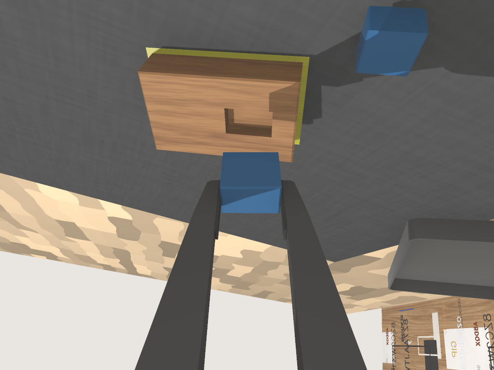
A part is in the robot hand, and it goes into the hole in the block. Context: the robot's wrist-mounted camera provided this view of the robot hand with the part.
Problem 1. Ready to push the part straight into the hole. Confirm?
No. Tilt the part's rear end 8° left and 5° farther from the camera, pivoting on its leading end. Move the part 6 mm left and 4 mm farther from the camera. Then slide it straight in.
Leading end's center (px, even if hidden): (250, 164)
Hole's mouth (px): (248, 123)
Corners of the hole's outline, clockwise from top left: (224, 108), (272, 112), (271, 137), (225, 133)
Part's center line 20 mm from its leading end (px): (250, 196)
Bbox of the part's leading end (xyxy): [224, 152, 276, 176]
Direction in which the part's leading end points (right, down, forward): [0.01, -0.66, 0.75]
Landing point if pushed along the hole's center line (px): (261, 119)
